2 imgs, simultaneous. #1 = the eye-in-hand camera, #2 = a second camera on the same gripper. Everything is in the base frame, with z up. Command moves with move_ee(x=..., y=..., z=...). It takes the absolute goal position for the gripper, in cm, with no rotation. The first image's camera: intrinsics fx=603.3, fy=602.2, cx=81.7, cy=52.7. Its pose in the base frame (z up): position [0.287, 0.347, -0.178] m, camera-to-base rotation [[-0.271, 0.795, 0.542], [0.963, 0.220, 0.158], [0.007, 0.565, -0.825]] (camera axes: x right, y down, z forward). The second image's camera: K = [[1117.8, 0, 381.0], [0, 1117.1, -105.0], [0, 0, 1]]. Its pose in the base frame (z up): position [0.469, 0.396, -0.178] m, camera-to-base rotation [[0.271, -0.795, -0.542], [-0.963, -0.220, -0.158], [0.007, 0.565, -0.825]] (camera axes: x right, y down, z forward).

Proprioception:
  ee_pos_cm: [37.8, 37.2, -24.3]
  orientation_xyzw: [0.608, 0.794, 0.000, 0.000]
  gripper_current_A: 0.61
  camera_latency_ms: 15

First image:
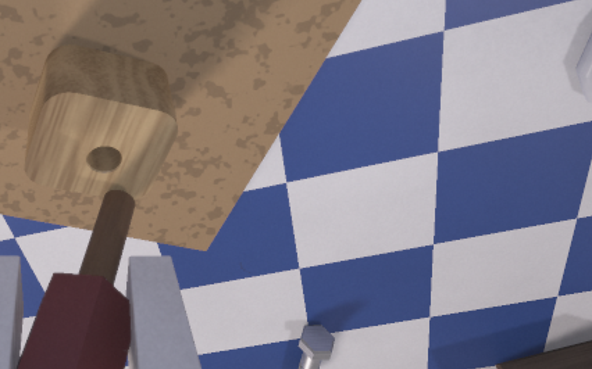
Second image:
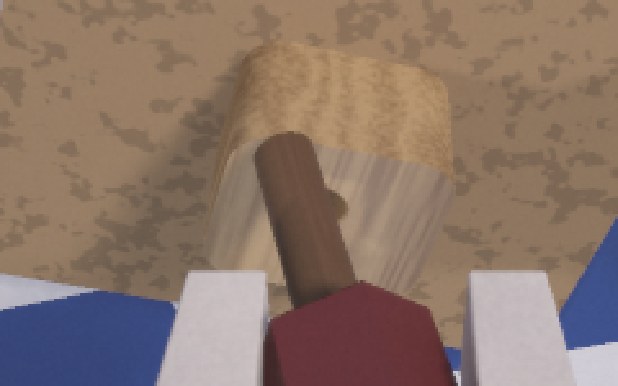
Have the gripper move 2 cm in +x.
move_ee(x=39.8, y=37.2, z=-24.3)
